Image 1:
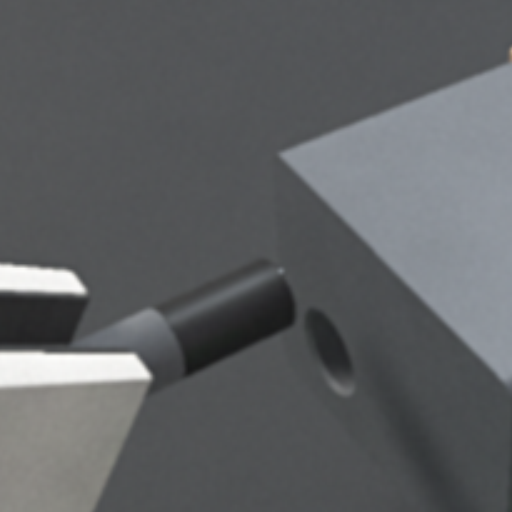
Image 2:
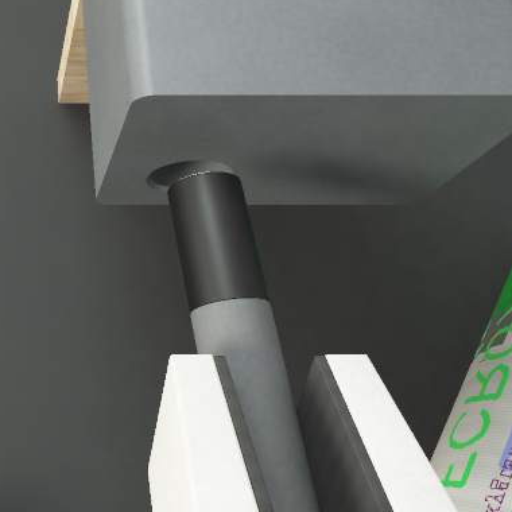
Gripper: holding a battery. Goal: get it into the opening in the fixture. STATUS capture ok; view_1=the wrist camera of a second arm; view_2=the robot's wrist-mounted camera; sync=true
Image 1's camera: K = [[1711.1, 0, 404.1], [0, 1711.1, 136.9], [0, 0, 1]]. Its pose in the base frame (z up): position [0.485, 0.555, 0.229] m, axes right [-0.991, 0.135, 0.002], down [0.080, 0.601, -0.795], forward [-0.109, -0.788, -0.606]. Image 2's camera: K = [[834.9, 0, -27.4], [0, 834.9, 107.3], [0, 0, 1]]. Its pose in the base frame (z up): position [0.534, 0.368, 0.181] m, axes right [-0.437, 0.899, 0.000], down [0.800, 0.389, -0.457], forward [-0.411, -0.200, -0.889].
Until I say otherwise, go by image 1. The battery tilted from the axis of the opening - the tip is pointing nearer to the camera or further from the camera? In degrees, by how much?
further, 3.7°
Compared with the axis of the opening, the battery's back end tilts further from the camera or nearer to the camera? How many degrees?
nearer, 3.7°
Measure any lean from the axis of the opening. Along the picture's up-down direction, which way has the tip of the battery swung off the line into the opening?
Upward
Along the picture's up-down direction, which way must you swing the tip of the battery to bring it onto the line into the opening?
Downward
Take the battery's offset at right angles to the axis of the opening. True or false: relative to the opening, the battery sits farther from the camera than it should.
False
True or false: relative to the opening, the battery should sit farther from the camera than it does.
True
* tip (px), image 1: x=277, y=291
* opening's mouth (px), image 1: x=329, y=352
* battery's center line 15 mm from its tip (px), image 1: x=184, y=335
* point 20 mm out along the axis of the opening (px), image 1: x=207, y=407
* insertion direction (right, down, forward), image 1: [0.83, -0.34, 0.44]
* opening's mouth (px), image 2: x=189, y=177
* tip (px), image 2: x=203, y=185
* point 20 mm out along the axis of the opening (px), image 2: x=204, y=299
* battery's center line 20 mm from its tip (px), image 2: x=232, y=322
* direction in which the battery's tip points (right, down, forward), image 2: [-0.06, -0.87, 0.48]
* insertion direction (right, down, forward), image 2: [0.00, -0.89, 0.46]
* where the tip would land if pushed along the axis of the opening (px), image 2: x=197, y=141
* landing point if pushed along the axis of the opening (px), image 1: x=319, y=273
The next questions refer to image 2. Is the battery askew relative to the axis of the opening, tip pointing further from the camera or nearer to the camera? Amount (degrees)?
further, 0.5°
